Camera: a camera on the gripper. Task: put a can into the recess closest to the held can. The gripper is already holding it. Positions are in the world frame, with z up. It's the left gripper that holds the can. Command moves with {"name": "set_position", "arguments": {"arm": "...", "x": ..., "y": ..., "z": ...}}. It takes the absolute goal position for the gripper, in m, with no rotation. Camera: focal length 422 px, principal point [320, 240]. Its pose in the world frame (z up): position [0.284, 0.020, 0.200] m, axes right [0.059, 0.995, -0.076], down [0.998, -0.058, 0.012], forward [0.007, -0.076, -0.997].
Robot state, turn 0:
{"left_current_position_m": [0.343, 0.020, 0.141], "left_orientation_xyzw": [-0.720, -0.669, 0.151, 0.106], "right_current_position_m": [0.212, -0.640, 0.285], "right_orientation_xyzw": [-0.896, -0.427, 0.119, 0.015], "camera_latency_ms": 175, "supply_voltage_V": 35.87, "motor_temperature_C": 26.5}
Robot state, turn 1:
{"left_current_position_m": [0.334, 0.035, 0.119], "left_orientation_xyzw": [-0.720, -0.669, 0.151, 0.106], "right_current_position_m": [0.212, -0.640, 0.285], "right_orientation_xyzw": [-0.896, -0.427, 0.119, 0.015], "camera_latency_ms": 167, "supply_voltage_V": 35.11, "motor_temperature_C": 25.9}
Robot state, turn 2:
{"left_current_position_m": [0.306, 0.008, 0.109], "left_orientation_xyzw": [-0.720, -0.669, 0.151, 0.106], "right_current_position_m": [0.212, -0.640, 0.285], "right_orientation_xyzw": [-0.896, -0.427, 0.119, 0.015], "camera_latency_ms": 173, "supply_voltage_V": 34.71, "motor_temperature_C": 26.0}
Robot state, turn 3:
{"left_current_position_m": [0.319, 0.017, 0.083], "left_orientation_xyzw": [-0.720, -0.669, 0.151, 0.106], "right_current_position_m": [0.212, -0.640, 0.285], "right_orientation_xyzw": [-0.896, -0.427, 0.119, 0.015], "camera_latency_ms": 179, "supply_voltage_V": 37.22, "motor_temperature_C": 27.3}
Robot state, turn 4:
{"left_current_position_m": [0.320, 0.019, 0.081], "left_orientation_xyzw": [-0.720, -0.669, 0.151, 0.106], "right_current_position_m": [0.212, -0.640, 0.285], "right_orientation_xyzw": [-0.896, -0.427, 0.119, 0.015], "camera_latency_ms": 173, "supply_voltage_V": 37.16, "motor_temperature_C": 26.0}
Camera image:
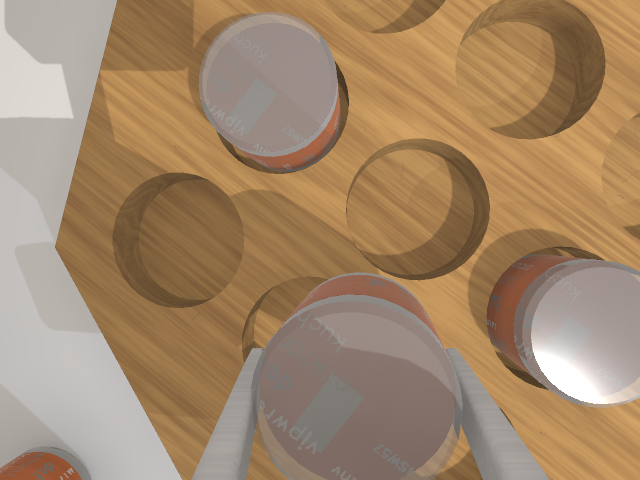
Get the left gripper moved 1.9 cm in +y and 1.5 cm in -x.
{"name": "set_position", "arguments": {"arm": "left", "x": 0.305, "y": 0.038, "z": 0.081}}

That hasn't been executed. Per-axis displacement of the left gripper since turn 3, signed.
[0.001, 0.002, -0.002]
